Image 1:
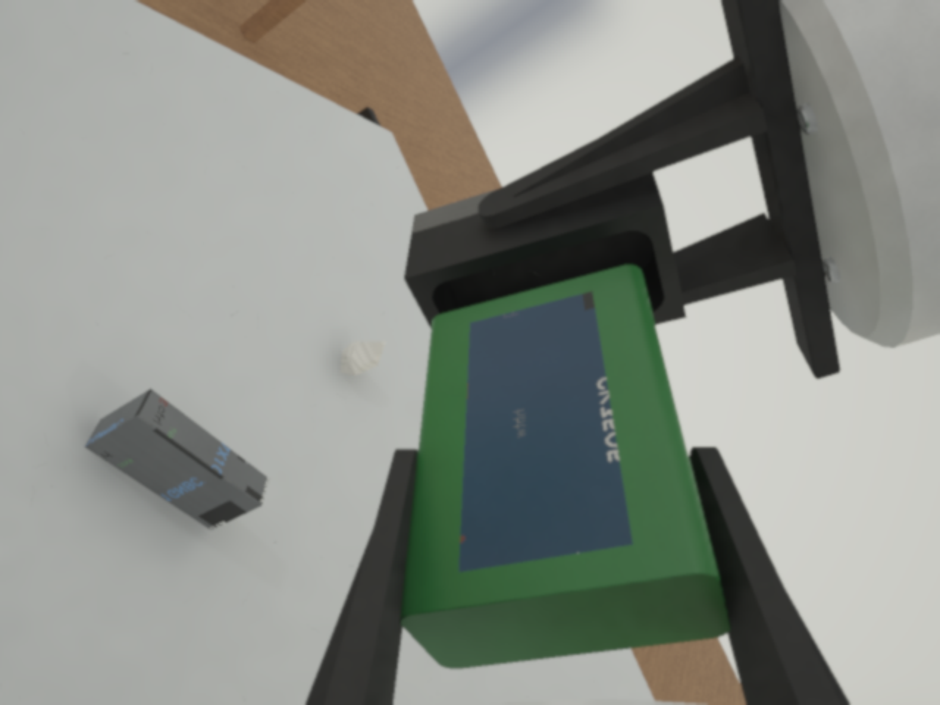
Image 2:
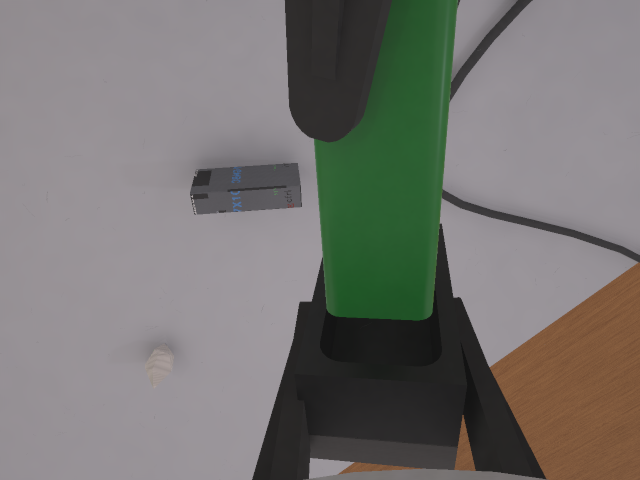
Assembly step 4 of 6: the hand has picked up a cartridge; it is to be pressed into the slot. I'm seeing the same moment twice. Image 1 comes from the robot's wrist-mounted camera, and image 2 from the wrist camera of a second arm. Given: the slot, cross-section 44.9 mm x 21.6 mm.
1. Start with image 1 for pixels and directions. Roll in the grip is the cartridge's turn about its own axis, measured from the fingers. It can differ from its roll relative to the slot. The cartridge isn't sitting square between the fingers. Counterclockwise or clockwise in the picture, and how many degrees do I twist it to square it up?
Clockwise, 17°
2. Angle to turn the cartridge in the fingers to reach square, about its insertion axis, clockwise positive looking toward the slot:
+17°
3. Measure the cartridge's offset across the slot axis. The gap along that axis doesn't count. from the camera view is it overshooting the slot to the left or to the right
to the left
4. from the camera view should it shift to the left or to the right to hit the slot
to the right
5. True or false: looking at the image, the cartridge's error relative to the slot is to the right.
False
